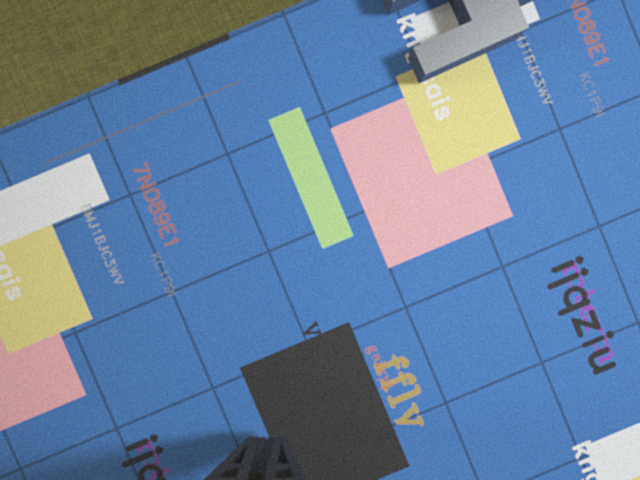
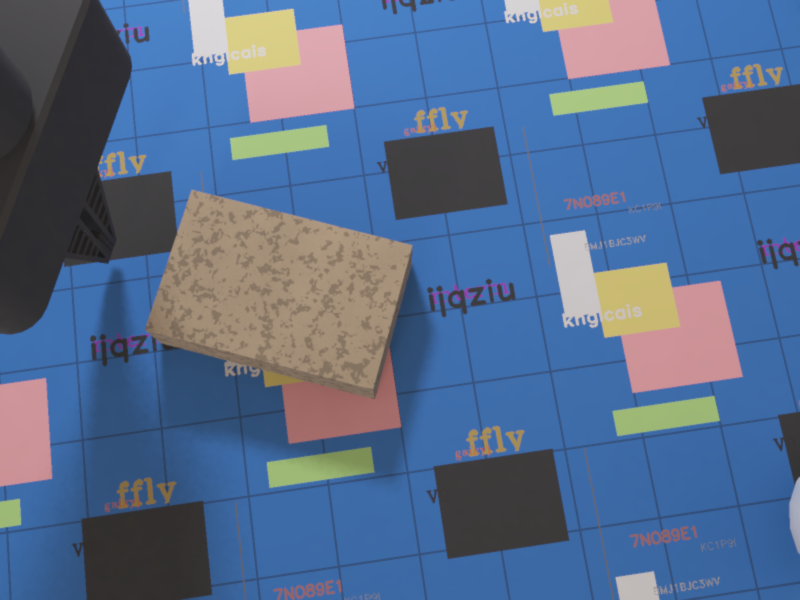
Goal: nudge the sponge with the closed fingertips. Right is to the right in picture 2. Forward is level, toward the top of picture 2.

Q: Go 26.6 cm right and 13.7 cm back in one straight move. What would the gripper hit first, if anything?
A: The sponge
